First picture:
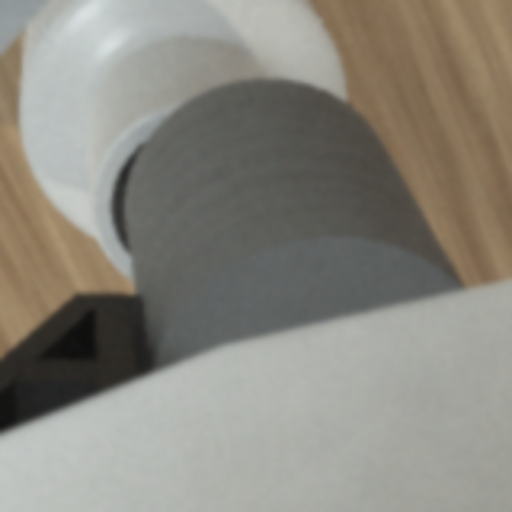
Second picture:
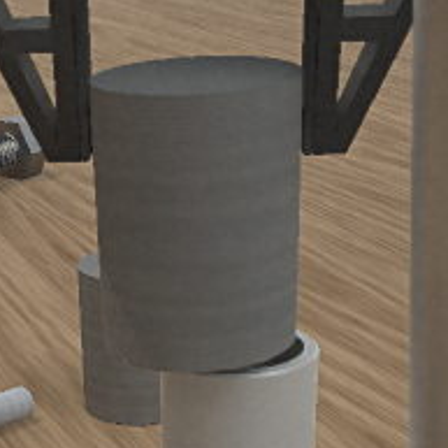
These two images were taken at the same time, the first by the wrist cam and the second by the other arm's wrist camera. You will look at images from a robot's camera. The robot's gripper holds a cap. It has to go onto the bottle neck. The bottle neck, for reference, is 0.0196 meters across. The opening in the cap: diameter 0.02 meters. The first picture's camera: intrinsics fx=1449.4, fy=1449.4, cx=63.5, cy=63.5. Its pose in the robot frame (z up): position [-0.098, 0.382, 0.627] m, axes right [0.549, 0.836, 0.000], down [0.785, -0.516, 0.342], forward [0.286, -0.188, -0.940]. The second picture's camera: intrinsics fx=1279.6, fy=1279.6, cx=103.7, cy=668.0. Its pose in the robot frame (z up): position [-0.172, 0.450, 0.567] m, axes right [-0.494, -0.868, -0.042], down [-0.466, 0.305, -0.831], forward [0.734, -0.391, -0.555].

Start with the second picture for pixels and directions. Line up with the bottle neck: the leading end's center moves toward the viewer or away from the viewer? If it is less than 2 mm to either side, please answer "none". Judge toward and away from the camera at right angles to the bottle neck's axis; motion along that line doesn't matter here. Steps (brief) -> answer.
The second picture: leading end at x=199, y=338, bottle neck at x=238, y=346
The first picture: leading end at x=259, y=203, bottle neck at x=202, y=205
Let g be the gap along the axis, d the offset away from the second picture's camera, and s the offset to the right in the second picture
s ≈ -4.9 mm
In the second picture it looks 1.0 mm out along the axis: 0.94 g + 0.34 d + 0.01 s = 1.0
In the first picture it looks 0.8 mm out along the axis: 0.44 g + 0.87 d - 0.2 s = 0.8
Solving: g = 1.5 mm, d = -0.9 mm
So: none
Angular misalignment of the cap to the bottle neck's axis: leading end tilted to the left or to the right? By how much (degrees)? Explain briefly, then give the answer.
Leading end at x=199, y=338
20 mm back along its center line: x=196, y=167
If it were straight, that would be at x=199, y=167
The difference has a component of 2.7 px to the left
At about 8.79 px/mm, that's 2.7 / 8.79 = 0.3 mm
Its tail end leans asin(0.3 / 20) = 1° that way, so its leading end points to the right
So: Right, 1 degree
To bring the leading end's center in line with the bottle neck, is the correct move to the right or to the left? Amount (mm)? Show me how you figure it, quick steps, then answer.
Leading end at x=199, y=338, bottle neck at x=238, y=346
Gap along the axis ≈ 1.4 mm
Pushed straight on, it lands at x=199, y=349
Its miss has a component of 39.4 px to the left
Scale that way ≈ 8.13 px/mm
Offset = 39.4 / 8.13 = 4.8 mm
So: Right, 4.8 mm
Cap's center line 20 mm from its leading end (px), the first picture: x=298, y=319
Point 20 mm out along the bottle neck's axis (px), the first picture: x=225, y=321
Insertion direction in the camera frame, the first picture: [0.00, -0.34, 0.94]
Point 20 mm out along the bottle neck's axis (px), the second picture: x=241, y=177
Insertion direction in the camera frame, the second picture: [0.04, 0.83, 0.56]
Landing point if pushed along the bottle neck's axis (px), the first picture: x=257, y=196
